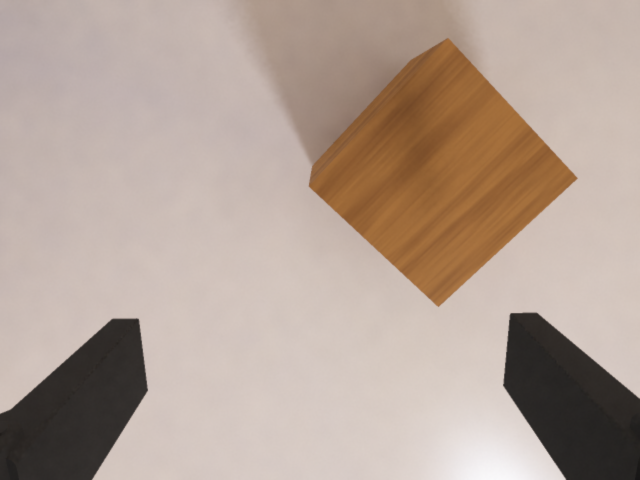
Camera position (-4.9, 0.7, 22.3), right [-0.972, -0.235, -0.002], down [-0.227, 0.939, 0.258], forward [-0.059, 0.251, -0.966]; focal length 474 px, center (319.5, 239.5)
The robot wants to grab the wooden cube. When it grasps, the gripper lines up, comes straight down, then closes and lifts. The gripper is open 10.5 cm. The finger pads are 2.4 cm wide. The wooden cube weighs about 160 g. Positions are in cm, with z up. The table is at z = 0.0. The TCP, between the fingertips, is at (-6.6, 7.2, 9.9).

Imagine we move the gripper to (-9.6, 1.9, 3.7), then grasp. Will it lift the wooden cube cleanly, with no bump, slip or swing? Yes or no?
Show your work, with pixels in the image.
Open fingertips: (295, 176) and (564, 171)
Their height above the table: 3.7 cm
Way in: clear.
The fingers overlap it by 2.6 cm from their tips.
Width at the pads: 8.9 cm
Once gripped, the pads press on it head-on.
Weight: about 160 g
Center of mass: (423, 171), 0.1 cm horizontally from the middle of where it's gripped
The pads can hold that.
Answer: Yes

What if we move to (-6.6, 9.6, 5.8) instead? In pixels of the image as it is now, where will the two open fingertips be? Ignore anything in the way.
(172, 358) and (445, 354)

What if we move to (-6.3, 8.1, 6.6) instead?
(163, 331) and (454, 327)
